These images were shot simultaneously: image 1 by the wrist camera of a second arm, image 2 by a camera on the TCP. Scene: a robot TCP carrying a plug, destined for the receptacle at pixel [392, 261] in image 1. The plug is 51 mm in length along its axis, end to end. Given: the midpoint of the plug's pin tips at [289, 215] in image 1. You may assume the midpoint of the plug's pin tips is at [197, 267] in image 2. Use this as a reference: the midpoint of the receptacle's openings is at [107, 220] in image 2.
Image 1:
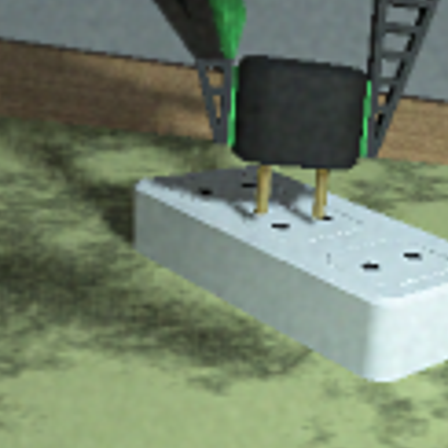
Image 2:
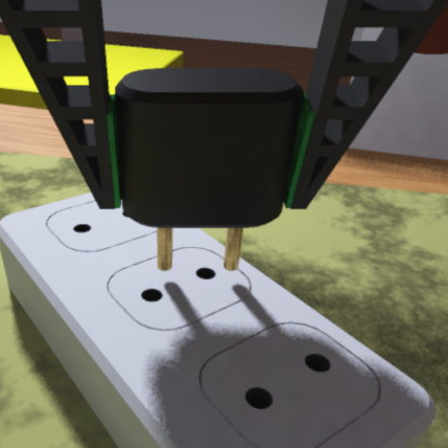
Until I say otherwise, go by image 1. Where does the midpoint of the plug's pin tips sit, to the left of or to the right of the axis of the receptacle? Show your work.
Tip at [289, 215], receptacle at [392, 261]
Gap along the axis ≈ 3.3 mm
Pushed straight in, it lands at [288, 224]
Its miss has a component of 106.2 px to the left
Scale that way ≈ 3.11 px/mm
Offset = 106.2 / 3.11 = 34.1 mm
Answer: Left
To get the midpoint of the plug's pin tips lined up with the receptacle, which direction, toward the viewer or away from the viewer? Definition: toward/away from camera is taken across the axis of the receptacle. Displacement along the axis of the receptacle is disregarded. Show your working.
Image 1: tip at [289, 215], receptacle at [392, 261]
Image 2: tip at [197, 267], receptacle at [107, 220]
Let g be the gap along the axis, d the offset away from image 1's camera, and s the offset to the right in image 1
s ≈ -34.2 mm
In image 1 it looks 11.4 mm out along the axis: 0.94 g + 0.35 d + 0.02 s = 11.4
In image 2 it looks -14.4 mm out along the axis: 0.87 g - 0.47 d + 0.14 s = -14.4
Solving: g = 3.1 mm, d = 26.2 mm
Answer: Toward
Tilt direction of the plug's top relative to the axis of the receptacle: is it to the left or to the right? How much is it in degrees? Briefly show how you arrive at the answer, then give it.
Tip at [289, 215]
50 mm back along its center line: [304, 66]
If it were straight, that would be at [301, 67]
The difference has a component of 2.9 px to the right
At about 3.19 px/mm, that's 2.9 / 3.19 = 0.9 mm
Its top leans asin(0.9 / 50) = 1° that way, so its tip points to the left
Answer: 1° right
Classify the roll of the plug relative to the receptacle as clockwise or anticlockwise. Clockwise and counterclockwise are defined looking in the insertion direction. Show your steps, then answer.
Across its tip, its midline runs from [254, 213] to [324, 217]
Matched to the receptacle, that would run from [261, 219] to [315, 211]
So it's rolled about 34° clockwise
Answer: Clockwise
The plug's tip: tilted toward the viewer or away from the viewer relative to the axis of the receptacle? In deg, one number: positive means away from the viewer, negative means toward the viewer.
-2
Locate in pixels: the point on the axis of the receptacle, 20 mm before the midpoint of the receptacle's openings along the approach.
[399, 200]
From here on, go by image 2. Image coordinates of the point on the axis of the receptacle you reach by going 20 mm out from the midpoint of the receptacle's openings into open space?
[103, 165]
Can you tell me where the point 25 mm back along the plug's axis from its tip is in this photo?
[202, 188]
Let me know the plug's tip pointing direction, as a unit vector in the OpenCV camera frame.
[0.00, 0.77, 0.64]
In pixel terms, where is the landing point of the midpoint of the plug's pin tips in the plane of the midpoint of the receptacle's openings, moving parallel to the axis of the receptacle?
[197, 276]
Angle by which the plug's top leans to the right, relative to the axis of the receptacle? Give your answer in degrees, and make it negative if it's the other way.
-1
